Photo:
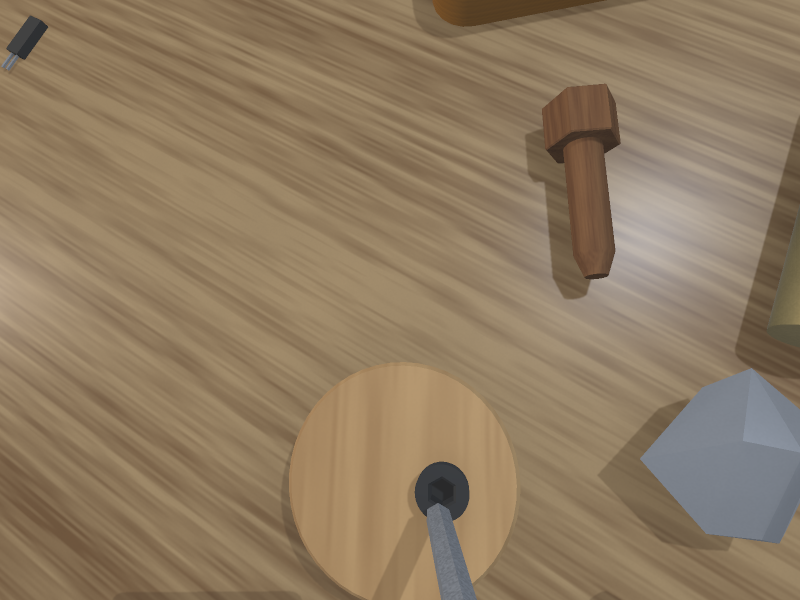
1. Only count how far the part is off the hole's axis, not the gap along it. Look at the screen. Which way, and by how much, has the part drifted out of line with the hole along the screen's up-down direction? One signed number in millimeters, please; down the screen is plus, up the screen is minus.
+4.7 mm
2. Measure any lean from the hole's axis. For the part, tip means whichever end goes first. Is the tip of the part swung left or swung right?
It's swung left.
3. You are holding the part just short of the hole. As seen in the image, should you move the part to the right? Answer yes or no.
Yes
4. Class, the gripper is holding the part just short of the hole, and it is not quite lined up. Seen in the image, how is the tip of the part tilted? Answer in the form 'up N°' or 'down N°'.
up 11°
